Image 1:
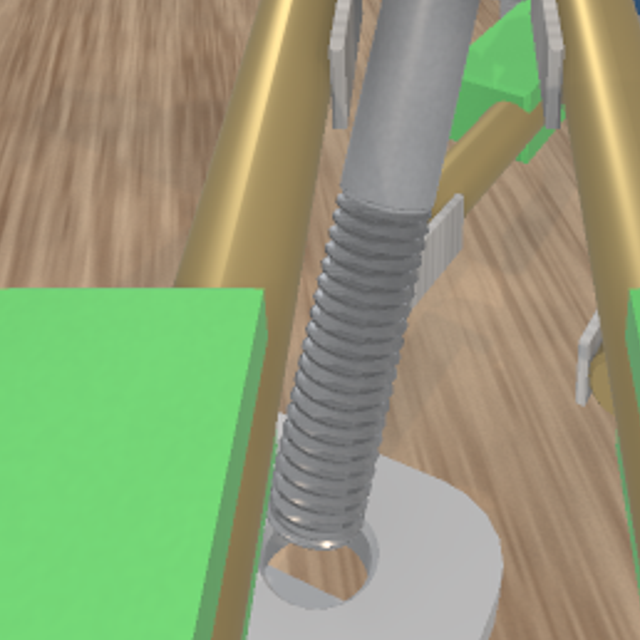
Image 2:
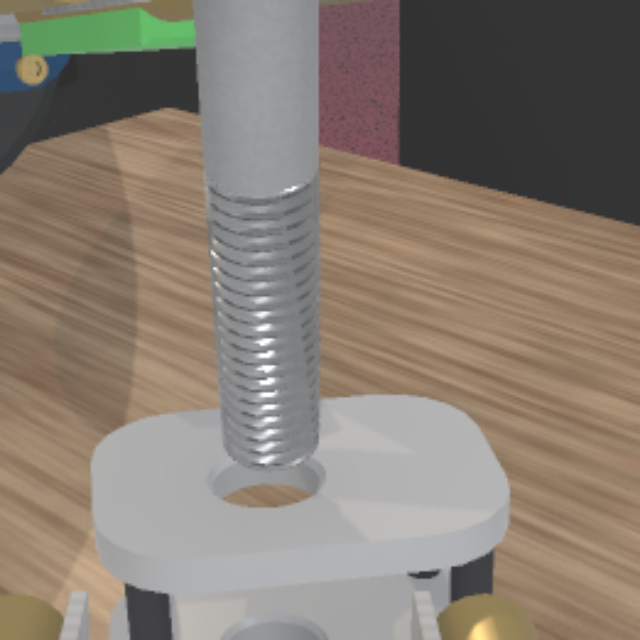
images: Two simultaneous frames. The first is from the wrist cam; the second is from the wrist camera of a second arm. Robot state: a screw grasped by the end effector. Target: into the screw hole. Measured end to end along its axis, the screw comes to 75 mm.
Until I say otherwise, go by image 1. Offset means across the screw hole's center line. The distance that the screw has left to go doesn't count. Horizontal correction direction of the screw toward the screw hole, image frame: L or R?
R
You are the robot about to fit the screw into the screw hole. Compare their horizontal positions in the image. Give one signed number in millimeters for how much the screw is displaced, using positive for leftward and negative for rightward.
+1 mm
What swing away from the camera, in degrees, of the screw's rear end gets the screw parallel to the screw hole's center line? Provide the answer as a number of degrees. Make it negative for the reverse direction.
-14
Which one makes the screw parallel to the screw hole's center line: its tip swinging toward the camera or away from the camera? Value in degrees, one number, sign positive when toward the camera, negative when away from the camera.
-14
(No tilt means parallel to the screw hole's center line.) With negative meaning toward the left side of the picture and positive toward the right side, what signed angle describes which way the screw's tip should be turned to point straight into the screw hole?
+8°
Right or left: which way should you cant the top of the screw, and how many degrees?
Left, 8 degrees
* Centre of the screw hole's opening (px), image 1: [318, 551]
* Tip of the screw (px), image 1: [313, 518]
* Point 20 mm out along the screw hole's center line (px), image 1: [332, 405]
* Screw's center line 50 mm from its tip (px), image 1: [408, 98]
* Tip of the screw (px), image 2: [271, 439]
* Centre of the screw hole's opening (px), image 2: [266, 477]
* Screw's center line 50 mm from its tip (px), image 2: [257, 61]
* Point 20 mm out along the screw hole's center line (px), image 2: [259, 324]
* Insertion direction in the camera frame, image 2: [0.04, 0.89, 0.45]
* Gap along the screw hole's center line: 5 mm
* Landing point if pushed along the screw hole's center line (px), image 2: [272, 474]
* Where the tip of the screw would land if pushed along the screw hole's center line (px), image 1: [309, 552]
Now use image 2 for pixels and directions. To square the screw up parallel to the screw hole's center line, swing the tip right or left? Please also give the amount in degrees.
0°
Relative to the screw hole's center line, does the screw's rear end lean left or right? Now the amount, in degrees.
0°
